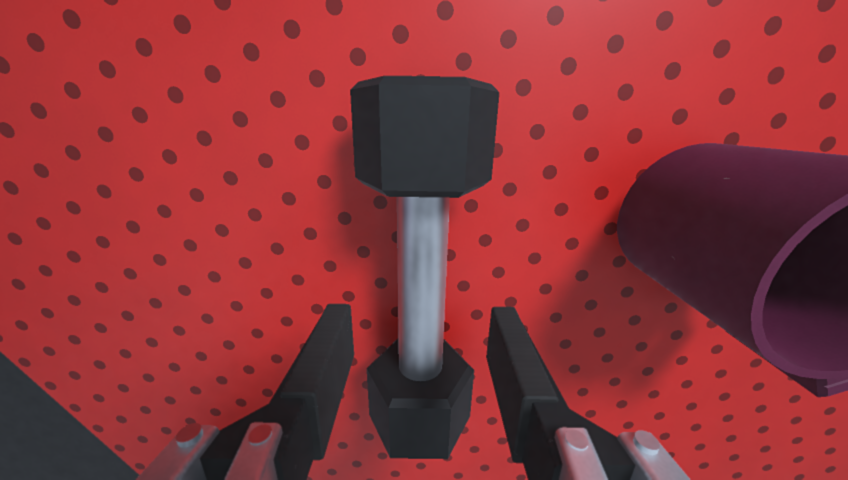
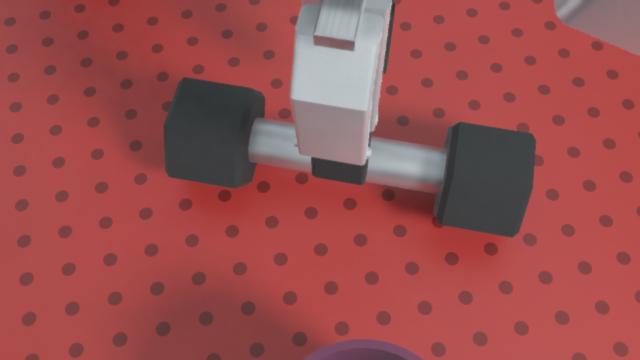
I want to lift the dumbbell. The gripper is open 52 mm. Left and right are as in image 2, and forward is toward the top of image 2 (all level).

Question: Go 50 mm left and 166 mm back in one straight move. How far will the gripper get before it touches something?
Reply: About 84 mm
